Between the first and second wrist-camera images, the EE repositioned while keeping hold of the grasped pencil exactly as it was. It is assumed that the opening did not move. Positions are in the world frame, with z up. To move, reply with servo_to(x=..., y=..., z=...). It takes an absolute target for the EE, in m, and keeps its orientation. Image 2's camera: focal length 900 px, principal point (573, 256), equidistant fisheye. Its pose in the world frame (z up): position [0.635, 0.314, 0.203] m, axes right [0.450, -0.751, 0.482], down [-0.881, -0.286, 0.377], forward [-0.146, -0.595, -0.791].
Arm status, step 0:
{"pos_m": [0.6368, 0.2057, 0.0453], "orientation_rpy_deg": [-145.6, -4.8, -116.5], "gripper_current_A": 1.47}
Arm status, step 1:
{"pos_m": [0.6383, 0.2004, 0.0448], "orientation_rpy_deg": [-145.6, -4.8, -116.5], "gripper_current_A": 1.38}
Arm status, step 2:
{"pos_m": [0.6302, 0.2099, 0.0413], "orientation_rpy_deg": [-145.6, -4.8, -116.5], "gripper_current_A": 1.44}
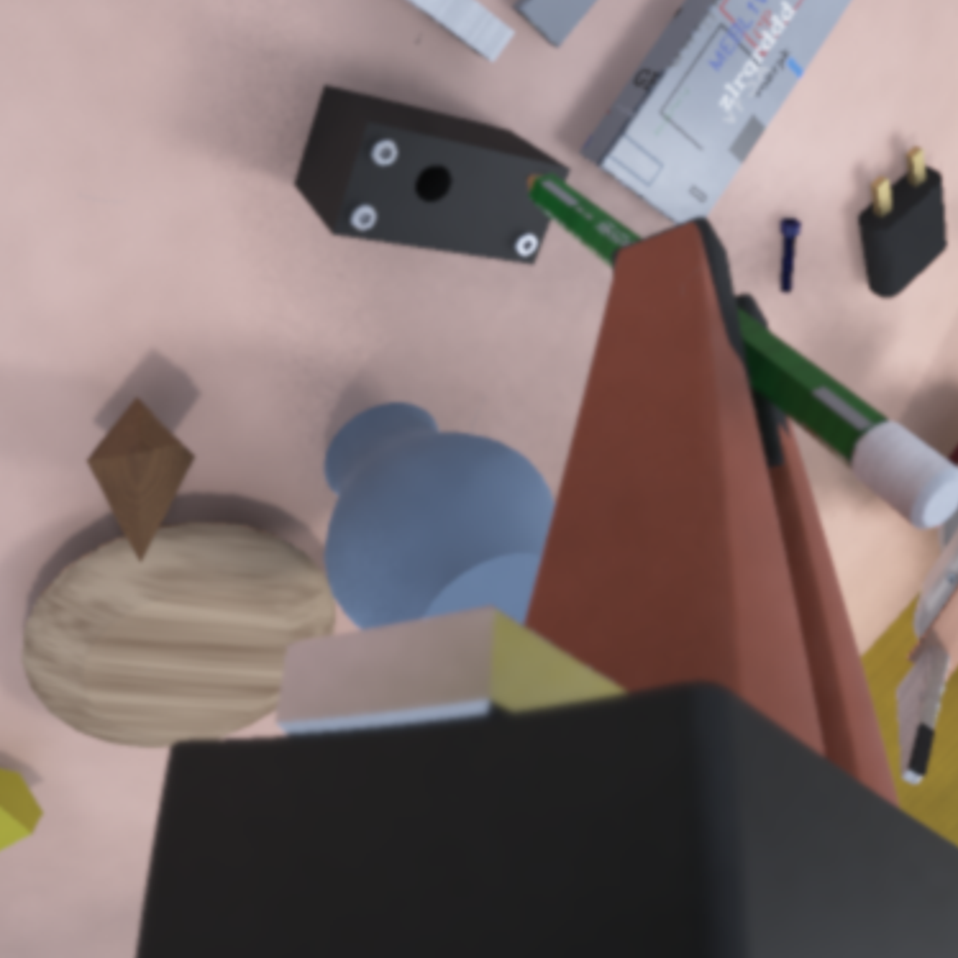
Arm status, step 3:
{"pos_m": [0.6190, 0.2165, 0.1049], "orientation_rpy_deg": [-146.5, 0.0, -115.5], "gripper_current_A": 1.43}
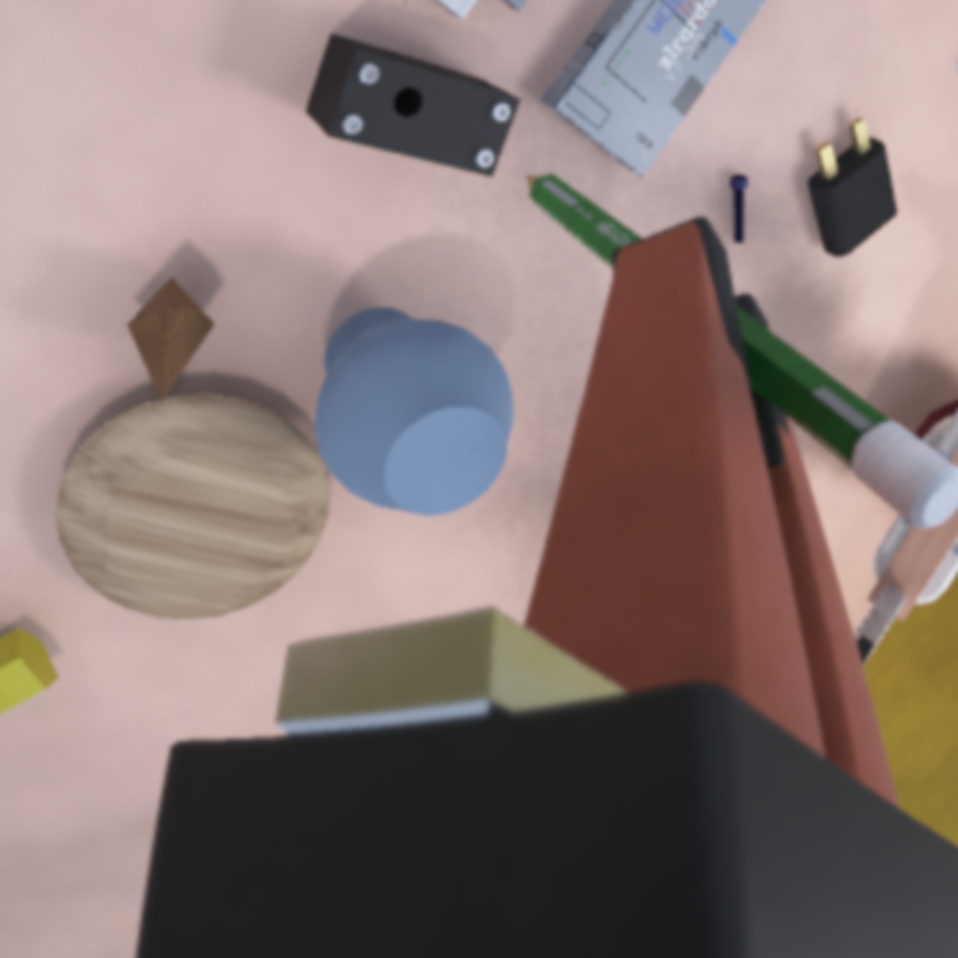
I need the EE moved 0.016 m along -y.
servo_to(x=0.6190, y=0.2005, z=0.1049)
